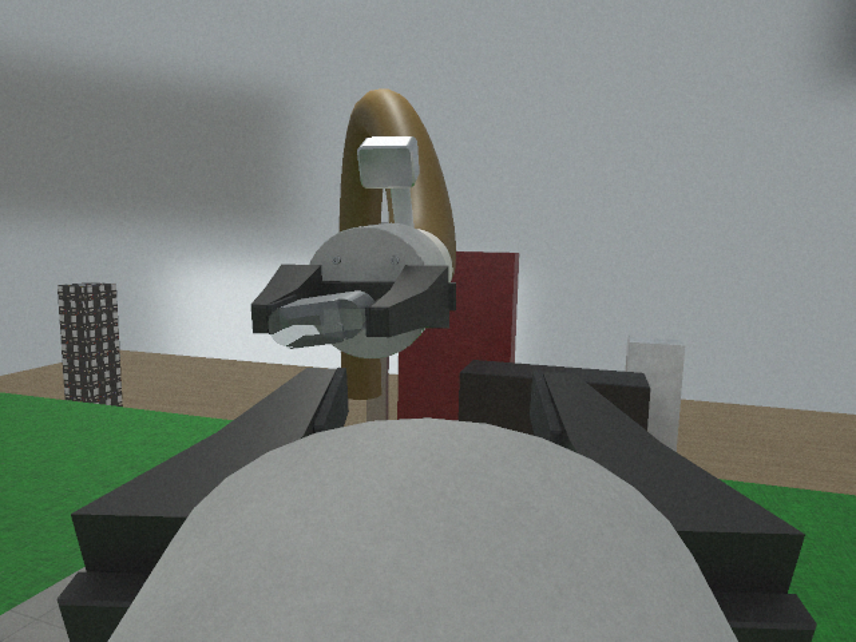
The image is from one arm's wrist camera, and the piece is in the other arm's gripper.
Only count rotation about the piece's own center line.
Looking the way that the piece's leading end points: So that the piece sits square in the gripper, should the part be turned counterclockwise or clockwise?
counterclockwise
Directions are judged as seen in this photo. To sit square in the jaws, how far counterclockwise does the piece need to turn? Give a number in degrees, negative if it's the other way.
-8.8
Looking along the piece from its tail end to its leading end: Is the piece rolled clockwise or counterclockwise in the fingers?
clockwise
